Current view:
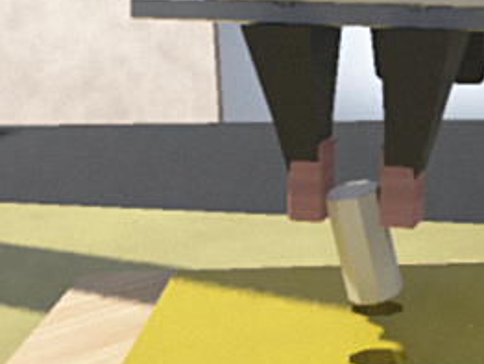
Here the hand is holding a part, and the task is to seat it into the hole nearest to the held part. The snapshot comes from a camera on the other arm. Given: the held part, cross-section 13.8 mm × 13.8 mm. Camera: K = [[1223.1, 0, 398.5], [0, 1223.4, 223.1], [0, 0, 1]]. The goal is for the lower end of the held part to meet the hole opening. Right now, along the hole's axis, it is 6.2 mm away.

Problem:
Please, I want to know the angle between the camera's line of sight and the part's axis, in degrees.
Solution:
68.0

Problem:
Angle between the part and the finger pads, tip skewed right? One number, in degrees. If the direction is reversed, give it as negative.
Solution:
11.4

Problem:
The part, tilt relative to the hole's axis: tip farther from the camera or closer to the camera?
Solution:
farther

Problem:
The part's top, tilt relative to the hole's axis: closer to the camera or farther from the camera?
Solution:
closer

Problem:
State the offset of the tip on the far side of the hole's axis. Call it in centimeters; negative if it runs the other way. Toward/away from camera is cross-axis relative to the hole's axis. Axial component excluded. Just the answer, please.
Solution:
-0.68

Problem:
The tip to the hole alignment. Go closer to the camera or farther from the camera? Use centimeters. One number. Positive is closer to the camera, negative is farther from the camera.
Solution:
-0.68

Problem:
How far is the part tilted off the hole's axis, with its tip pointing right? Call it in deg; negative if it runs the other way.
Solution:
10.5

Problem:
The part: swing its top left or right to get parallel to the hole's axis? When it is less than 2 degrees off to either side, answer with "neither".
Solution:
right

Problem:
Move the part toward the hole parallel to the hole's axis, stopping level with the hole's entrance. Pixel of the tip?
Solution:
(376, 316)

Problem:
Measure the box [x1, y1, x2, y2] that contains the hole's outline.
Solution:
[351, 300, 403, 316]

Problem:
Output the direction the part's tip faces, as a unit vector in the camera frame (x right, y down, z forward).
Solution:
[0.20, 0.92, 0.33]

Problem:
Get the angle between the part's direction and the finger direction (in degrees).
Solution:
15.4

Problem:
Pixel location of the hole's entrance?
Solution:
(377, 308)

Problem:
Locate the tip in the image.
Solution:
(376, 293)
